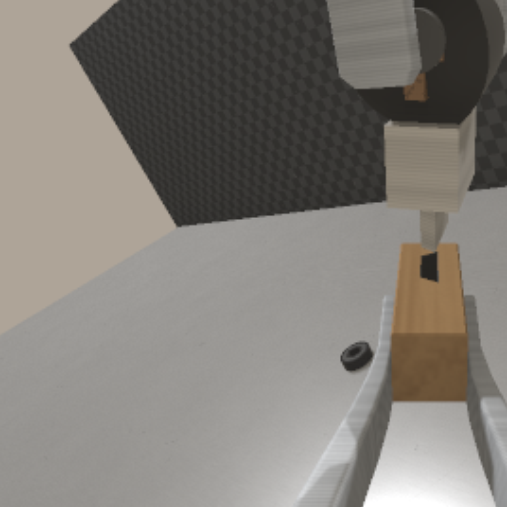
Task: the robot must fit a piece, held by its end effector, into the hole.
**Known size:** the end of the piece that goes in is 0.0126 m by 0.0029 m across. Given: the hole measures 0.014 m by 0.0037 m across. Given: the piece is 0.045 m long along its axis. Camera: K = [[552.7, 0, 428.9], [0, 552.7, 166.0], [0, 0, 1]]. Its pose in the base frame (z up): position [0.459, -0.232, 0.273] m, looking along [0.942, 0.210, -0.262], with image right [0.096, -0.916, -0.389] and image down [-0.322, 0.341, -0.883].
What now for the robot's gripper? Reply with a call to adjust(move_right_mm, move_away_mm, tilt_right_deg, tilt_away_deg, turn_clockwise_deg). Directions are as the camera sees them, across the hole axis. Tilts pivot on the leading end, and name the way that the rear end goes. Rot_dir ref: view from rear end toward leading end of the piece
adjust(-1.0, 25.2, 0, 0, -12)
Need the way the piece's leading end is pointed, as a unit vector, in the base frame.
[0.00, 0.39, -0.92]
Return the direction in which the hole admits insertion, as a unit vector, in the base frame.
[0.00, 0.39, -0.92]
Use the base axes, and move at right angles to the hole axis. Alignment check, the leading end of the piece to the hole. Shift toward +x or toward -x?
+x
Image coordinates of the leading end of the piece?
(434, 236)
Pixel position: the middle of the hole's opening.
(429, 266)
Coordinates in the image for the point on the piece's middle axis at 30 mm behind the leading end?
(433, 69)
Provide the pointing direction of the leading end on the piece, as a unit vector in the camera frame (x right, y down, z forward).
[0.01, 0.95, 0.33]
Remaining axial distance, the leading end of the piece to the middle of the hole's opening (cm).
2.00 cm
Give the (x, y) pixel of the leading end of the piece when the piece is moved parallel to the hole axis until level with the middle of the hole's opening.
(434, 331)
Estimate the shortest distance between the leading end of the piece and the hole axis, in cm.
2.53 cm
